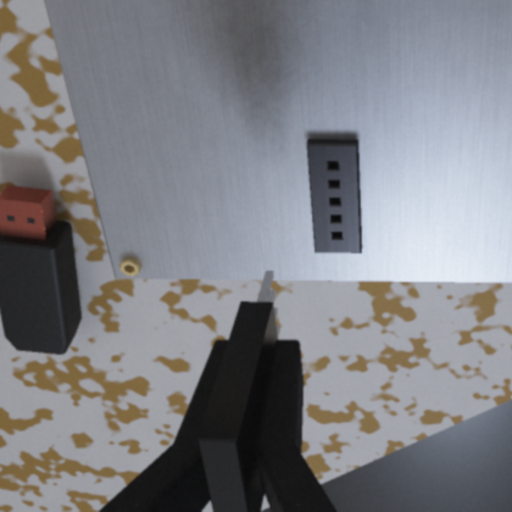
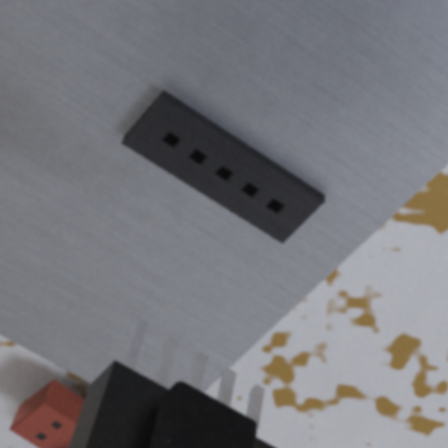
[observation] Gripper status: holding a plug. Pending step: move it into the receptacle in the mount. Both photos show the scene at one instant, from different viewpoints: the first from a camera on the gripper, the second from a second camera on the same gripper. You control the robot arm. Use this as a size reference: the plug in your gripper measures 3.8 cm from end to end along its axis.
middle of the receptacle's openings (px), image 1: (335, 202)
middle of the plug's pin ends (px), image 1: (274, 310)
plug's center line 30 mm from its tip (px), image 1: (238, 447)
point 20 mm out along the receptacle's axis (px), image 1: (325, 263)
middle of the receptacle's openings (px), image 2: (224, 174)
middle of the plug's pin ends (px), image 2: (200, 356)
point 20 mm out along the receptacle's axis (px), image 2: (202, 261)
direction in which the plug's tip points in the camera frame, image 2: [0.02, -0.49, 0.87]
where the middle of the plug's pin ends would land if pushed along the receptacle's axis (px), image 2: (227, 238)
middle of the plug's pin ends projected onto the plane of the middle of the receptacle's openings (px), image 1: (292, 228)
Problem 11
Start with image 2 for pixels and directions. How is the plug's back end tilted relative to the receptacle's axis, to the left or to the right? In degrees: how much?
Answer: left, 1°
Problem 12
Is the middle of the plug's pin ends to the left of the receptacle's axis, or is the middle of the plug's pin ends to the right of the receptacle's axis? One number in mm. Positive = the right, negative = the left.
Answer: 2.9
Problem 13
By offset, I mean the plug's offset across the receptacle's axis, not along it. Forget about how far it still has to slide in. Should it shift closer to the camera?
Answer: Yes
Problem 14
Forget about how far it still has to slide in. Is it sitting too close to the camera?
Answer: No
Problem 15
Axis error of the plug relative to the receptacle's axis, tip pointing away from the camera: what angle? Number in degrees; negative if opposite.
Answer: -1
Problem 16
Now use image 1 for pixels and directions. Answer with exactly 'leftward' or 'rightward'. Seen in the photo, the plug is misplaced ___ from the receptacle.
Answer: leftward
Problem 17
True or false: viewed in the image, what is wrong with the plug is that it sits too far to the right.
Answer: False
